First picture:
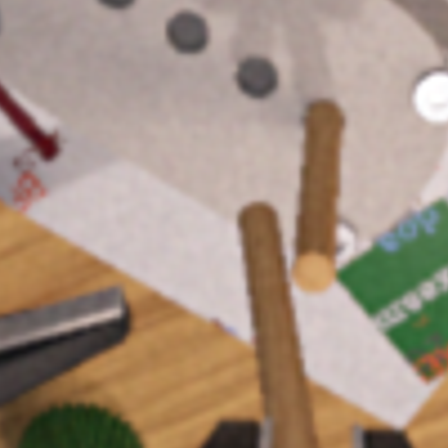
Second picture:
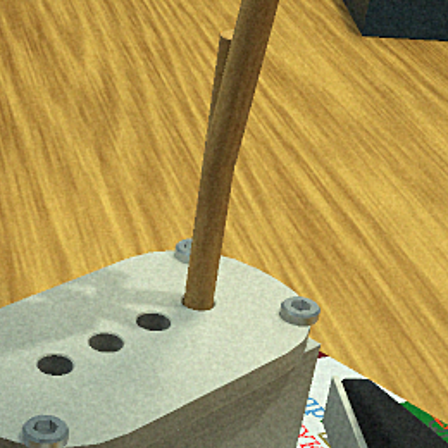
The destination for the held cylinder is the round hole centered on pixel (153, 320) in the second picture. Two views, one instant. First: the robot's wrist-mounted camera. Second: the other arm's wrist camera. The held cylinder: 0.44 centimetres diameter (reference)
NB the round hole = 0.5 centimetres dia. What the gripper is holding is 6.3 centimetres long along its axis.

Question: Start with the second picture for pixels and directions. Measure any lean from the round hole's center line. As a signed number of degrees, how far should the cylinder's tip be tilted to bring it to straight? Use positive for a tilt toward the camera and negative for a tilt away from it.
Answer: -7°
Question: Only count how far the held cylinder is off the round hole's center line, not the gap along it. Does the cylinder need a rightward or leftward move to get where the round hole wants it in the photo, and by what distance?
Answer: Leftward, 6.0 mm
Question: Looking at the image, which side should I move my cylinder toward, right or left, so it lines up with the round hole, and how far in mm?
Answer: Left, 6.0 mm
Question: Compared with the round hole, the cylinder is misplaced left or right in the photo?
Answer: Right
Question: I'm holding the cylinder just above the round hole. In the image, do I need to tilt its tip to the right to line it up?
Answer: Yes
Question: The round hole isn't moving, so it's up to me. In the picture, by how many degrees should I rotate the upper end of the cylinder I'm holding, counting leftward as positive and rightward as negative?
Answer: 6°
